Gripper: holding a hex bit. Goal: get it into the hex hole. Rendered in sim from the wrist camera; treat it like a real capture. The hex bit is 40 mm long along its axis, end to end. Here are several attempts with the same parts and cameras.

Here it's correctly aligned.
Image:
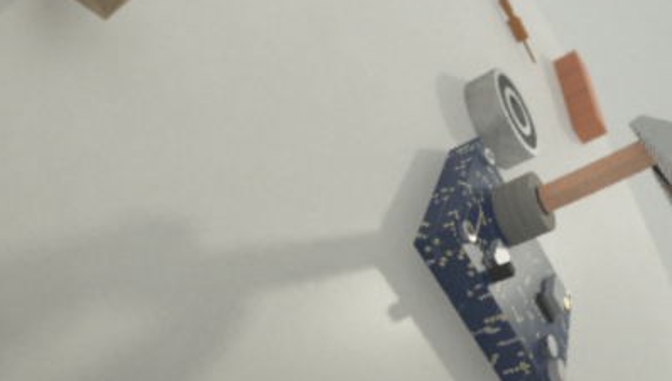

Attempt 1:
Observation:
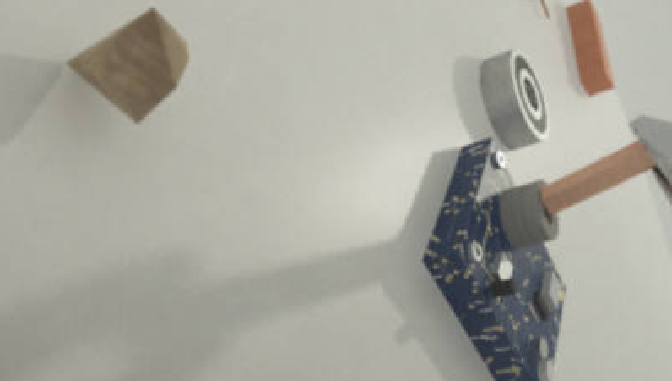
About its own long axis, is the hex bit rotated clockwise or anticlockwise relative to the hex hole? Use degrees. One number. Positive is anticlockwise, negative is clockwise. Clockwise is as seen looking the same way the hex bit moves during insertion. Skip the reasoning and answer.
-16

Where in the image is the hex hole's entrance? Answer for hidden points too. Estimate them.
(548, 209)

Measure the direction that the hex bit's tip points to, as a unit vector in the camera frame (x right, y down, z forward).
[-0.62, 0.45, 0.64]

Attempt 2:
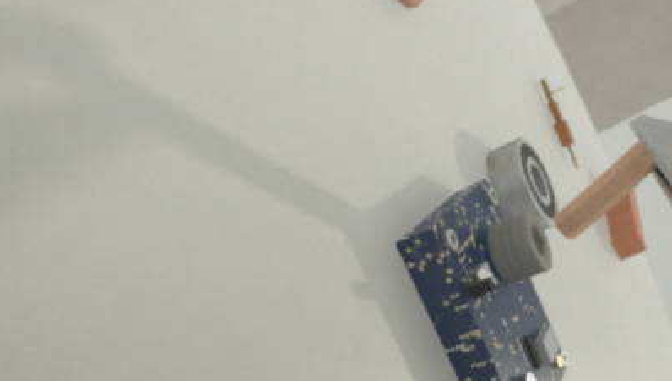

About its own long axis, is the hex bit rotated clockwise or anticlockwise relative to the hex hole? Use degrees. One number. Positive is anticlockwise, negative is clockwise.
-2

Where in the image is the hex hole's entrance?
(539, 240)

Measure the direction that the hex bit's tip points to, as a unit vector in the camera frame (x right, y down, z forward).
[-0.56, 0.68, 0.48]

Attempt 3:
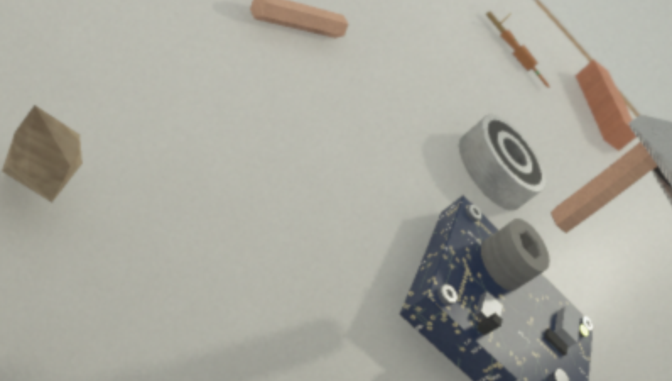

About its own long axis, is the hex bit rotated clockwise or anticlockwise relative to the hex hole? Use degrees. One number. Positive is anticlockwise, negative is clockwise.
+11

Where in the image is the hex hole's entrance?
(530, 244)

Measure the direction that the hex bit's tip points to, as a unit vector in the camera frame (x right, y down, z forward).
[-0.54, 0.62, 0.57]

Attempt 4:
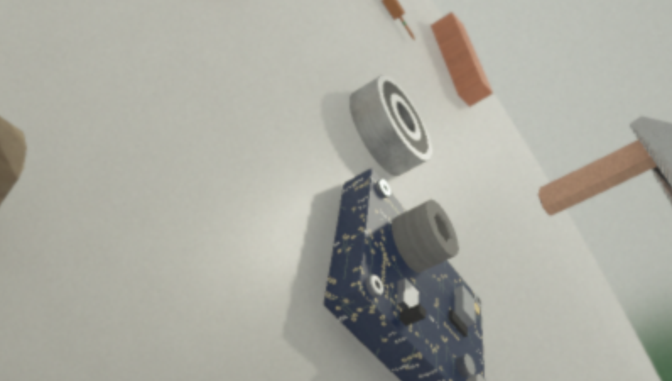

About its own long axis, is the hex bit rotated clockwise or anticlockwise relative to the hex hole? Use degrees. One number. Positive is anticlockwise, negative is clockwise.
+9

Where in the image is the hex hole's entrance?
(443, 227)

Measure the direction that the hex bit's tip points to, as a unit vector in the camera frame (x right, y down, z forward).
[-0.73, 0.45, 0.52]

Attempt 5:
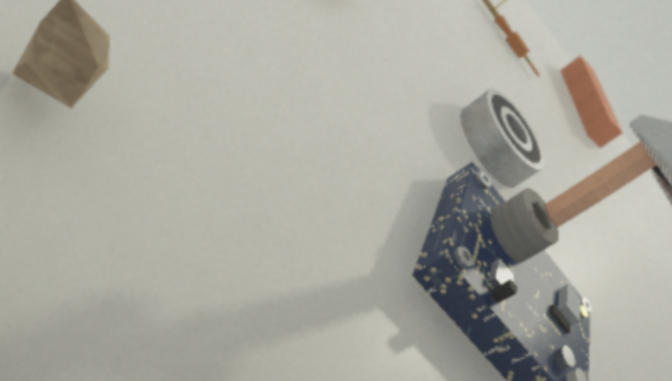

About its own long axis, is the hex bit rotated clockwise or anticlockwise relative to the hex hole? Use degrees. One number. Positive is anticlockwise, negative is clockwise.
+4

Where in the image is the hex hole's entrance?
(541, 215)

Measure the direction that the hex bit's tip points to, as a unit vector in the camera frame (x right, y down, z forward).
[-0.63, 0.56, 0.54]
